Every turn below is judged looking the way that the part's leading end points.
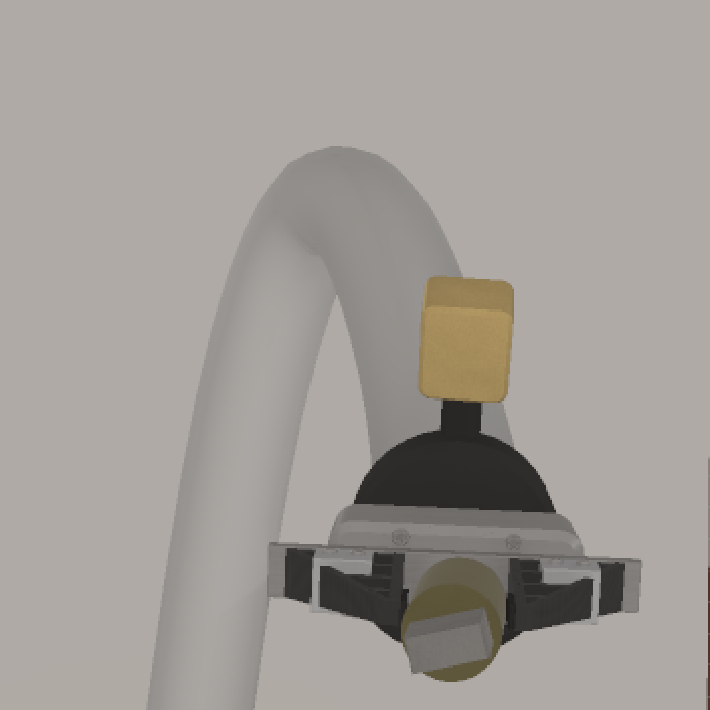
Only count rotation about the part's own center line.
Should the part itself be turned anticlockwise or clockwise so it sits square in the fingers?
anticlockwise

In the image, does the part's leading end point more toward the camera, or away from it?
toward

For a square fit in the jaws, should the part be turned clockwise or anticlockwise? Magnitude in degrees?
anticlockwise, 15°
